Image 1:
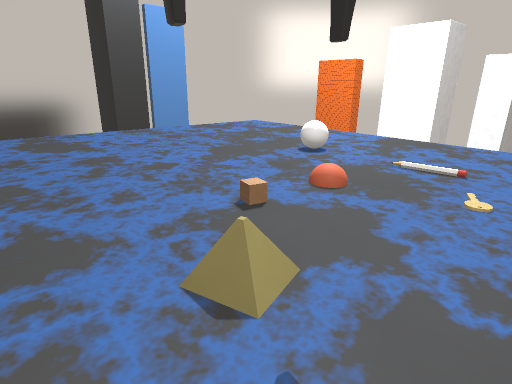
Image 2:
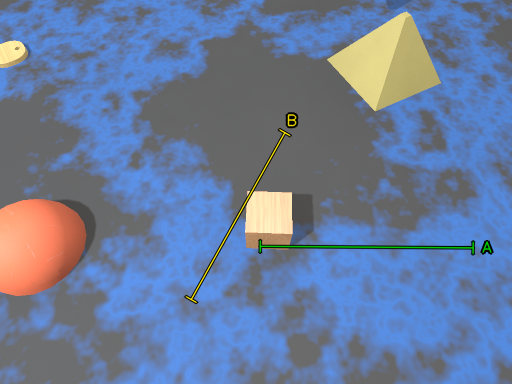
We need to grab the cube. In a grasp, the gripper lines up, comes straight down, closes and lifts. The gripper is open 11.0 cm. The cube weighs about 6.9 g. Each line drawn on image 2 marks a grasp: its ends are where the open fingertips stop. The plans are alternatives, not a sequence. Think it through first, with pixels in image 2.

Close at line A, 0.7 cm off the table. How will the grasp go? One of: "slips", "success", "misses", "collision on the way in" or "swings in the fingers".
Open fingertips: (260, 246) and (473, 247)
Way in: a finger hits the cube at (260, 226).
Answer: collision on the way in

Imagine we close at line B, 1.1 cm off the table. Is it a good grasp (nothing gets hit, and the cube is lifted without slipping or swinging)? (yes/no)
Open fingertips: (191, 299) and (284, 132)
Way in: clear.
The fingers overlap it by 1.2 cm from their tips.
They only catch its edge, so the first finger pushes it aside.
Answer: no
